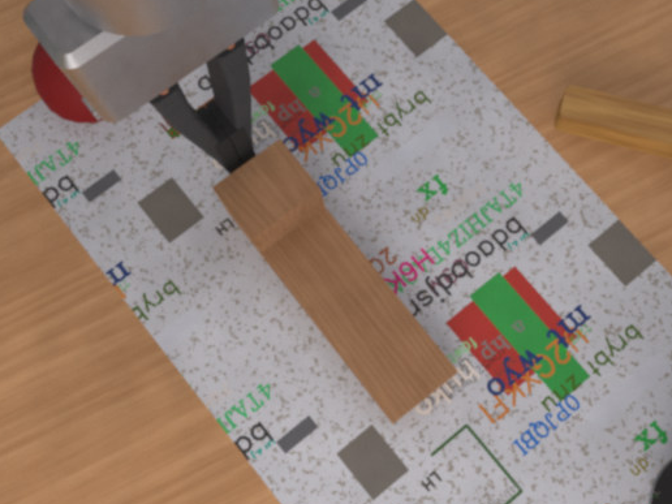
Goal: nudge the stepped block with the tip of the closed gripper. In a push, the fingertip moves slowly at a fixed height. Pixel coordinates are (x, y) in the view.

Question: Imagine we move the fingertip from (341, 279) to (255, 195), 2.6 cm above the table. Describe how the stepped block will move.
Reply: It slides along with almost no turn.
